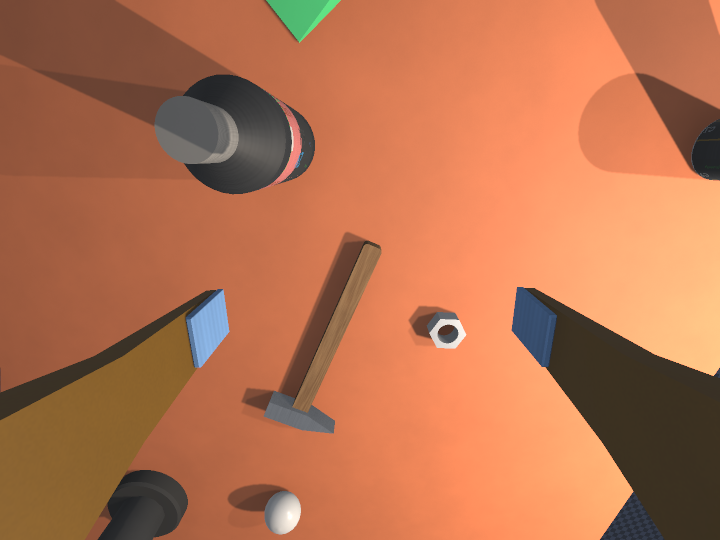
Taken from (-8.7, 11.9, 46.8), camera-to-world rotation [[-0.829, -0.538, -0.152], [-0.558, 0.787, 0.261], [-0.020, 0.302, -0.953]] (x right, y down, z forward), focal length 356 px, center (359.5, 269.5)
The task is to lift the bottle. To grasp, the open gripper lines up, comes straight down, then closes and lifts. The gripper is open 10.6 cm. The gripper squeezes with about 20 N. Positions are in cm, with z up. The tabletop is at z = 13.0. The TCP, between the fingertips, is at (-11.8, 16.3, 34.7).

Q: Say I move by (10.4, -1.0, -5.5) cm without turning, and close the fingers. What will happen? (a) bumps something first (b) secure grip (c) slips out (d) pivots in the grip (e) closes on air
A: b

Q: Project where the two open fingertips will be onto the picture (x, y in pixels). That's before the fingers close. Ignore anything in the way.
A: (84, 131) and (309, 127)

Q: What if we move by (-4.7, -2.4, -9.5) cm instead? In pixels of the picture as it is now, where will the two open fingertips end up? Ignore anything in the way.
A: (367, 258) and (537, 257)

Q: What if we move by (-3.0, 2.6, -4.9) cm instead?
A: (287, 338) and (486, 338)

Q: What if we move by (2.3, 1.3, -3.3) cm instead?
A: (197, 276) and (427, 274)

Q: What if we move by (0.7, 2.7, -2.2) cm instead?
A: (203, 327) and (440, 326)

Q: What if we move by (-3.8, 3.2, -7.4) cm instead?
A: (304, 332) and (478, 331)

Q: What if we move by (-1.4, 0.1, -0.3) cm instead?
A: (260, 328) and (535, 327)

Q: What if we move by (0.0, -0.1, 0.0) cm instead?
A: (227, 309) and (514, 307)

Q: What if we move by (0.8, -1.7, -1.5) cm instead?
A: (242, 252) and (511, 249)
